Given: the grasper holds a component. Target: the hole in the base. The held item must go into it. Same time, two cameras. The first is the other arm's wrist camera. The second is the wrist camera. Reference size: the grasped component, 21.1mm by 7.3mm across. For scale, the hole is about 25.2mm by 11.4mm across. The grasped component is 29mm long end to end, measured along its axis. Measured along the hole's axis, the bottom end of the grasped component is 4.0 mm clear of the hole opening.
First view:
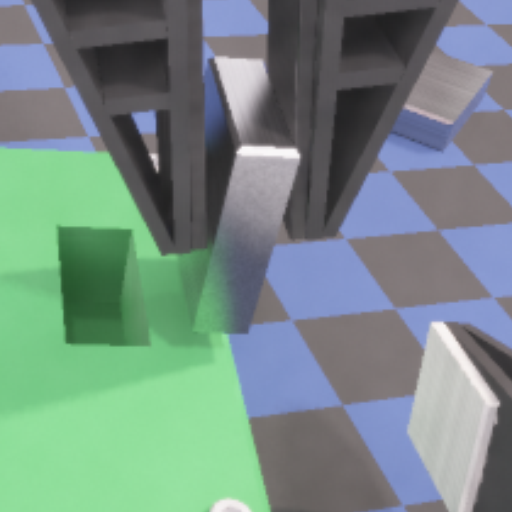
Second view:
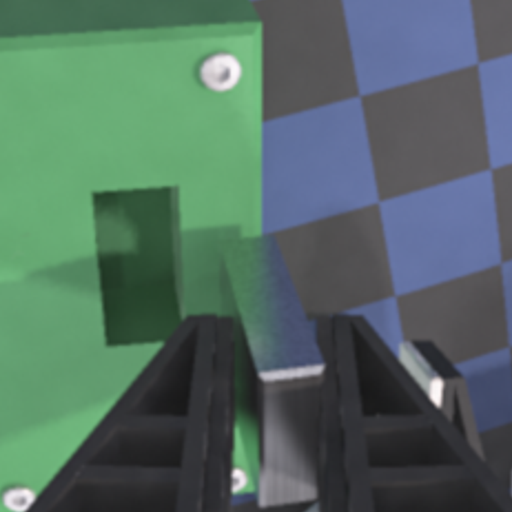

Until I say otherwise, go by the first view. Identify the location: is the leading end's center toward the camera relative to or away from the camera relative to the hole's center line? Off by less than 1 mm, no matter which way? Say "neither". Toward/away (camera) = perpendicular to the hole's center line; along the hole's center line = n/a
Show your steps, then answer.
The first view: leading end at (206, 282), hole at (101, 282)
The second view: leading end at (246, 300), hole at (140, 270)
Let g be the gap along the axis, d the offset away from the first view's camera, and s the offset to the right in the first view
s ≈ 14.3 mm
In the first view it looks 2.2 mm out along the axis: 0.76 g + 0.64 d - 0.04 s = 2.2
In the second view it looks 6.1 mm out along the axis: 0.55 g - 0.8 d + 0.25 s = 6.1
Solving: g = 4.0 mm, d = -0.4 mm
=> neither
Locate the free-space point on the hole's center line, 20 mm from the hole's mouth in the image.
(118, 164)
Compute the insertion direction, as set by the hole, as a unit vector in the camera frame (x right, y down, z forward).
[-0.09, 0.76, 0.64]
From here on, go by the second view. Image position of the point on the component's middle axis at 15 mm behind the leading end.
(267, 369)
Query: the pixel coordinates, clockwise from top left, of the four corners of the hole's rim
(91, 192), (178, 185), (186, 340), (105, 347)
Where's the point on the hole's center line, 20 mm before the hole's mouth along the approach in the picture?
(154, 360)
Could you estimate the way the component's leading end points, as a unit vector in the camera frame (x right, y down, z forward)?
[-0.20, -0.34, 0.92]
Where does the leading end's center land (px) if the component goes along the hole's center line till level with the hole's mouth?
(241, 284)
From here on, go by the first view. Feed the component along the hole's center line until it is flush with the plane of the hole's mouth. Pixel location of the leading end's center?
(201, 304)
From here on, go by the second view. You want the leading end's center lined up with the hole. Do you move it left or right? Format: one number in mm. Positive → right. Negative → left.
-13.1
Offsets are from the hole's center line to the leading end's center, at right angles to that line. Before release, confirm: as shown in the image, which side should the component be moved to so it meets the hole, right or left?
Left
